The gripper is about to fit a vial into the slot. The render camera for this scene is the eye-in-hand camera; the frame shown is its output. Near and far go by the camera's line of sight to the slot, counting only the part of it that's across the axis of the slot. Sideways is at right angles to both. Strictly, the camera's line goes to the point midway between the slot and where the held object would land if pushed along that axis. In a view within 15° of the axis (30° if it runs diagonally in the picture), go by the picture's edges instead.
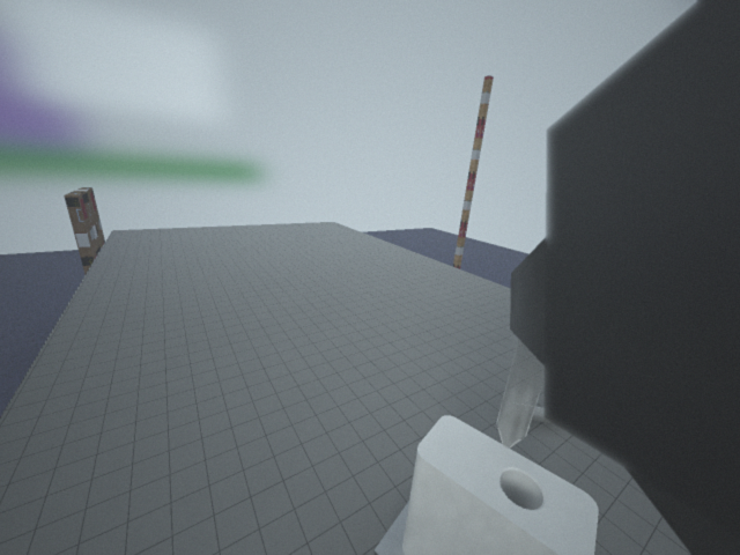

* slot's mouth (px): [521, 487]
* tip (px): [506, 445]
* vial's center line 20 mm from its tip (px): [519, 399]
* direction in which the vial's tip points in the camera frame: [-0.04, 0.93, 0.37]
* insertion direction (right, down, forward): [-0.06, 0.94, 0.34]
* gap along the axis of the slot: 2.2 mm
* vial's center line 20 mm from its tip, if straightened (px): [520, 397]
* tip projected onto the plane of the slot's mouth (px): [504, 450]

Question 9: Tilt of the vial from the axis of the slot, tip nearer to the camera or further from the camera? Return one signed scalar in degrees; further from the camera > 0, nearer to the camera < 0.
+2

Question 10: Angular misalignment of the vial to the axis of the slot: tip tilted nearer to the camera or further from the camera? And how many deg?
2 deg further

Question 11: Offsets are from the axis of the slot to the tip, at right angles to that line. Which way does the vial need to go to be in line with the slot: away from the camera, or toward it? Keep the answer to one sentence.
It needs to go toward the camera.

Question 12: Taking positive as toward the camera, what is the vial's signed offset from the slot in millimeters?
-10.4 mm
